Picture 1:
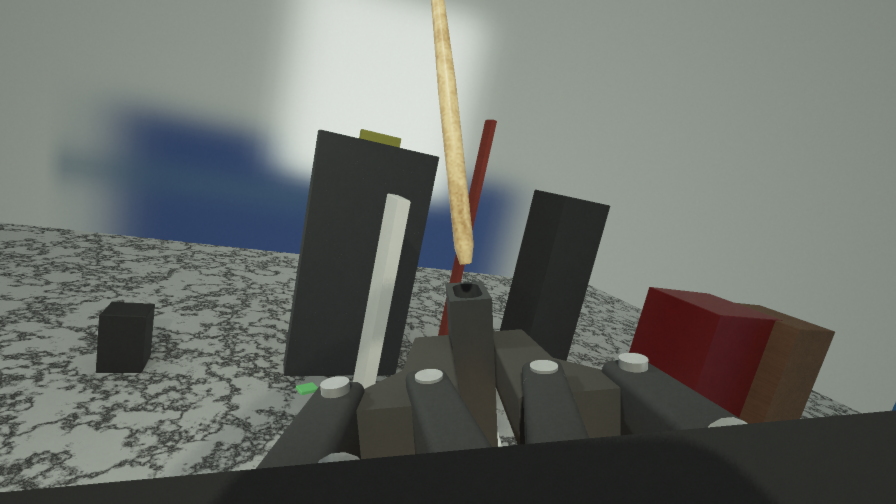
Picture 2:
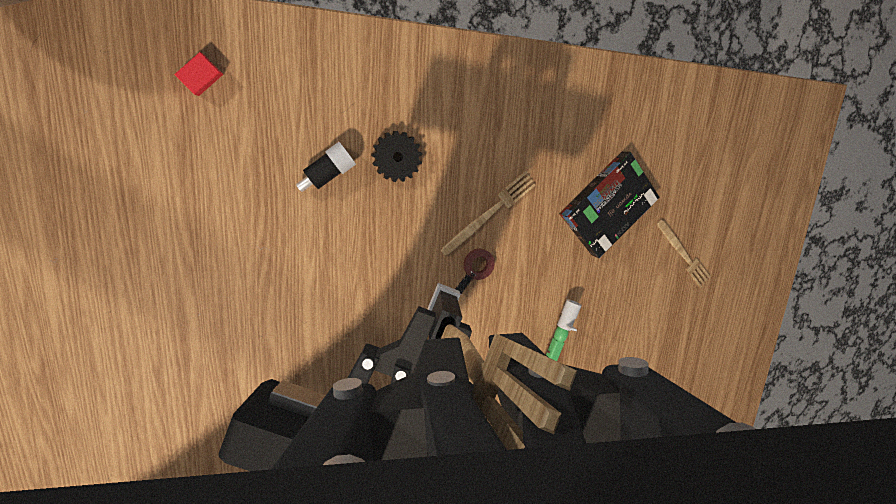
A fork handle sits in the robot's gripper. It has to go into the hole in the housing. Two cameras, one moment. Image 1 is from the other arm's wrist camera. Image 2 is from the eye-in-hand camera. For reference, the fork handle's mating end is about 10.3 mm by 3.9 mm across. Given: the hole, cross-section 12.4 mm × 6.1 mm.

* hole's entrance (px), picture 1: (467, 290)
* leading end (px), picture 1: (465, 263)
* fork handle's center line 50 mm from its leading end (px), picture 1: (442, 44)
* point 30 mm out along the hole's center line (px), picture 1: (459, 153)
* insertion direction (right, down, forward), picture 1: [0.06, 0.98, 0.17]
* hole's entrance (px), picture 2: (445, 330)
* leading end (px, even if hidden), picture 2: (446, 336)
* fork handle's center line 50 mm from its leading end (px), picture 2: (463, 355)
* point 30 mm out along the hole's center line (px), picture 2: (449, 359)
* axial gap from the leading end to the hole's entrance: 6.1 mm
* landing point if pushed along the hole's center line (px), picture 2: (445, 331)
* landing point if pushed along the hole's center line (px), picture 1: (467, 290)
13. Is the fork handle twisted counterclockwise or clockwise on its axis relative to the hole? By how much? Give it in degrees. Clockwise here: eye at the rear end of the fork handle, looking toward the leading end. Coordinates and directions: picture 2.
clockwise, 1.7°
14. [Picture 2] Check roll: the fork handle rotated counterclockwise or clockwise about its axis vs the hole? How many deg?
clockwise, 1.7°
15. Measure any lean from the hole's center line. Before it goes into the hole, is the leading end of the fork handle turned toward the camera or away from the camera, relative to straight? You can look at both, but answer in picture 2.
away
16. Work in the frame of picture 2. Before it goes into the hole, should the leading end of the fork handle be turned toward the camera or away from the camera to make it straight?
toward
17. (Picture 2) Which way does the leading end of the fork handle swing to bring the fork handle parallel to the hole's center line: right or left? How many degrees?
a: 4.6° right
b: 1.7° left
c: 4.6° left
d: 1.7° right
a
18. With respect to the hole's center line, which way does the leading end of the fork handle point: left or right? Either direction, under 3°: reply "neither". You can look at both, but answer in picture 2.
left
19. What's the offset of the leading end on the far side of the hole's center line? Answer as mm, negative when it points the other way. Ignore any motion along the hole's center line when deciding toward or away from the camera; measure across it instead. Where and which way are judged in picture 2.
0.3
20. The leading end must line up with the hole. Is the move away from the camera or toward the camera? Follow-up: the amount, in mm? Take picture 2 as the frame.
toward, 0.3 mm
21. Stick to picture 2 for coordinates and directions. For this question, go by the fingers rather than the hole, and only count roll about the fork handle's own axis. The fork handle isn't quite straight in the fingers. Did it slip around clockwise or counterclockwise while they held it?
It slipped around clockwise, 26.6 degrees.
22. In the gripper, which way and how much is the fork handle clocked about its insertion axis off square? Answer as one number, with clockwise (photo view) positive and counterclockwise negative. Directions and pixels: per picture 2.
26.6°
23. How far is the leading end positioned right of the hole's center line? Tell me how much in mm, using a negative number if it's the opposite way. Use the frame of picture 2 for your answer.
-0.2
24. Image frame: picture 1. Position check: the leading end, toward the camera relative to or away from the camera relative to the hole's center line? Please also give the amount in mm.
toward, 0.3 mm
